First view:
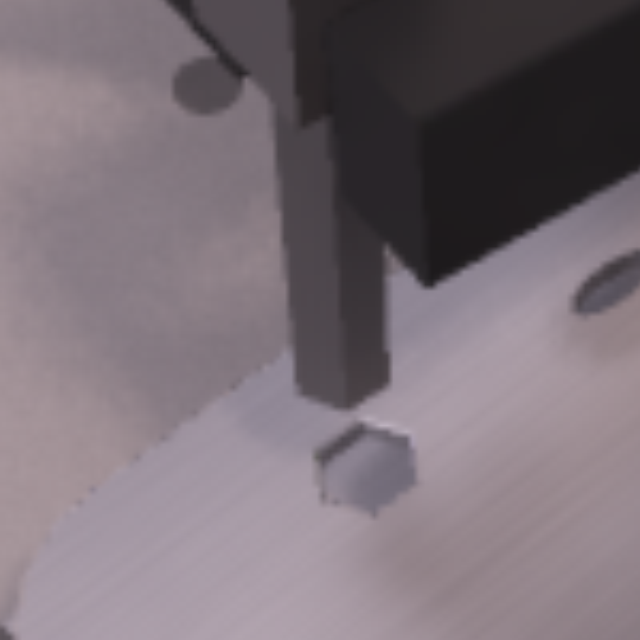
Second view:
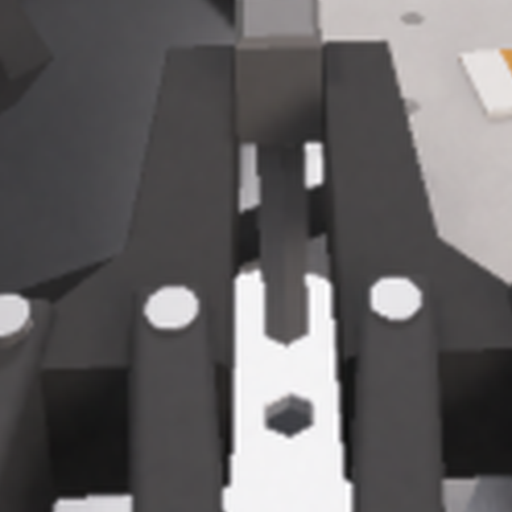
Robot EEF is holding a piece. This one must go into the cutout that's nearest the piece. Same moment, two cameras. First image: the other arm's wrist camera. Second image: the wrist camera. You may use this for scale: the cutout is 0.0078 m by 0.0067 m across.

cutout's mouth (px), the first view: (367, 465)
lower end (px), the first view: (341, 369)
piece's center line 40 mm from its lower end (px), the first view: (318, 7)
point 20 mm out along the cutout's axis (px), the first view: (329, 341)
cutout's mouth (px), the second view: (289, 414)
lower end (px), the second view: (286, 326)
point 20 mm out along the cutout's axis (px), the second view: (286, 301)
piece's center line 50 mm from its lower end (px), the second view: (278, 36)
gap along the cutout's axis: 16 mm
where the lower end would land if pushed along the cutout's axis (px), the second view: (288, 415)
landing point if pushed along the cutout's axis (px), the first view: (369, 466)
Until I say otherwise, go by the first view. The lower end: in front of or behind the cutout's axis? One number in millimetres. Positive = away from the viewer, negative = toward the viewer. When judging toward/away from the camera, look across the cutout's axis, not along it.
0
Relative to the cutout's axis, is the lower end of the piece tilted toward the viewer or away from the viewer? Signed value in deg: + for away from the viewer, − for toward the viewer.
-2
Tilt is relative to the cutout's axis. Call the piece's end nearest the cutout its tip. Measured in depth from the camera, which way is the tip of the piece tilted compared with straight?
Toward the camera
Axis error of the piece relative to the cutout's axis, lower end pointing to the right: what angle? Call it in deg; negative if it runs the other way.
-7
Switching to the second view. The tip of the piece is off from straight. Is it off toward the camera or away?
away
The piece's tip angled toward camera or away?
away
